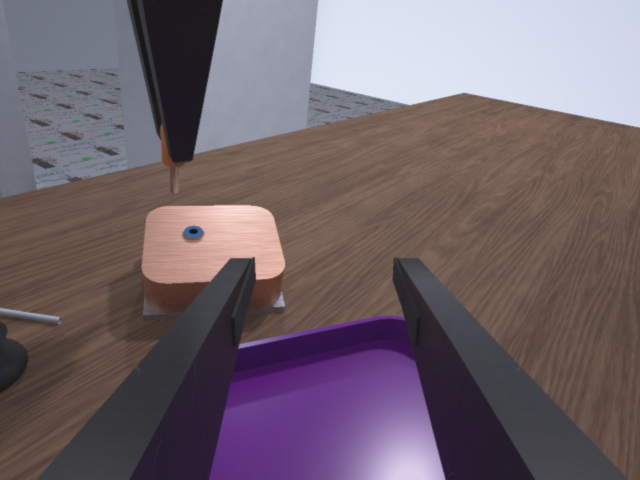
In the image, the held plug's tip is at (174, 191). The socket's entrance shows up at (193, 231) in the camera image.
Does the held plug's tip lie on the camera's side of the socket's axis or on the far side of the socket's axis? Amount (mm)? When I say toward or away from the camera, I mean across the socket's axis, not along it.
Camera's side, 0.2 mm
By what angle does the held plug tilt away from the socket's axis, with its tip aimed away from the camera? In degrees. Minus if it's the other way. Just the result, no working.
4
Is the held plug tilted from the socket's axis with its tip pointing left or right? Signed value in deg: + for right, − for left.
-1
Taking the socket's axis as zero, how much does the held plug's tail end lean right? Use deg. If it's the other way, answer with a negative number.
1
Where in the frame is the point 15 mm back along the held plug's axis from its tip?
(173, 166)
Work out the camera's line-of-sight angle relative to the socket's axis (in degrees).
52 deg
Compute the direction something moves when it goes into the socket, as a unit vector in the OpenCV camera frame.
[-0.15, 0.78, 0.61]
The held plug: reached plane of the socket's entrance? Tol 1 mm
No
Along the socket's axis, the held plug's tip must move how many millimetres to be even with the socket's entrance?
24.8 mm
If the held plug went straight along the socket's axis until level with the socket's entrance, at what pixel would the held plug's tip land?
(176, 232)
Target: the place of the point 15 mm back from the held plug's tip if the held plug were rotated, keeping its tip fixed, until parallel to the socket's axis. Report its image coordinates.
(173, 164)
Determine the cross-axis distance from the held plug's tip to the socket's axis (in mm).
8.6 mm
